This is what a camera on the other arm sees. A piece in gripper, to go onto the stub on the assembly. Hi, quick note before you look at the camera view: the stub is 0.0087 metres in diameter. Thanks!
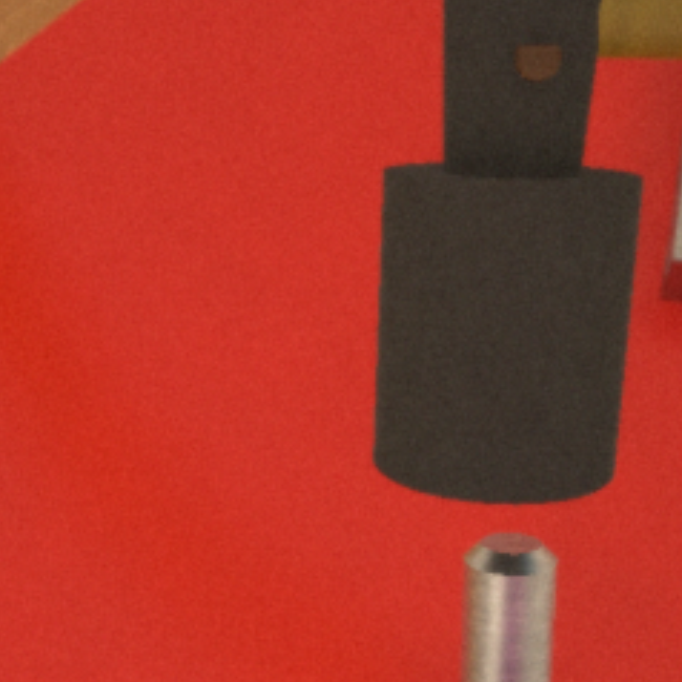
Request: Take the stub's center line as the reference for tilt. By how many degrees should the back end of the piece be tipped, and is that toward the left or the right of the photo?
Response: 2°, toward the left.

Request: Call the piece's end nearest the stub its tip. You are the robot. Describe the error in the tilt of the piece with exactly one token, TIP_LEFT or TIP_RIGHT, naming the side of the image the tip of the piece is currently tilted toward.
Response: TIP_LEFT

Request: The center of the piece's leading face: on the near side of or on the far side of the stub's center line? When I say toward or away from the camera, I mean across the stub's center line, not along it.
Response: near side

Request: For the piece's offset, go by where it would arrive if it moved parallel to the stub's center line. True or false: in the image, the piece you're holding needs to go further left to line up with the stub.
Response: False

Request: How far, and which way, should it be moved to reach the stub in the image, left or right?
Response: 1.9 mm right

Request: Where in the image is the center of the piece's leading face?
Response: (492, 466)

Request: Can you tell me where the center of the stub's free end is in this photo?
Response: (510, 543)

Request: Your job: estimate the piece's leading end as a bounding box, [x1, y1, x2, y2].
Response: [372, 433, 613, 506]

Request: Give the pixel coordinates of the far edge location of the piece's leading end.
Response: (494, 433)

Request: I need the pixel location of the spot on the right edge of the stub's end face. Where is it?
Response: (541, 544)

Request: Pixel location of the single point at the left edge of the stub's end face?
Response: (480, 541)

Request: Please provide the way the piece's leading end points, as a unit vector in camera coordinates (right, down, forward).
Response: [-0.02, 0.95, 0.33]

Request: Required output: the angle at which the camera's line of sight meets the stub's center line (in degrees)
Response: 70°

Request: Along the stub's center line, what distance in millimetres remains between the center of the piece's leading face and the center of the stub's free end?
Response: 9.2 mm

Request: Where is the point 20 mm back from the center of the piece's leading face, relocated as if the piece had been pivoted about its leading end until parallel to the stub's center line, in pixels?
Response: (500, 229)

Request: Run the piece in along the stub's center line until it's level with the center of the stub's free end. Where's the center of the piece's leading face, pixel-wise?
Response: (488, 566)
